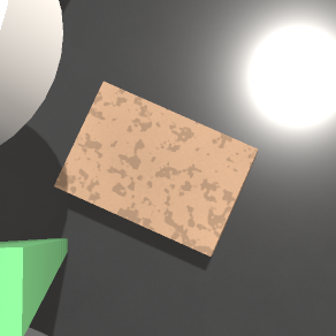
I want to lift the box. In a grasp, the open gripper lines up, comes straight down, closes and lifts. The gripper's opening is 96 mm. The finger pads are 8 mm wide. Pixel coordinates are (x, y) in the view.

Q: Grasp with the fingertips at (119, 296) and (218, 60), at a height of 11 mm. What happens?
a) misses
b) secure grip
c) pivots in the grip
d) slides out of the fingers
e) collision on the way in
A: b
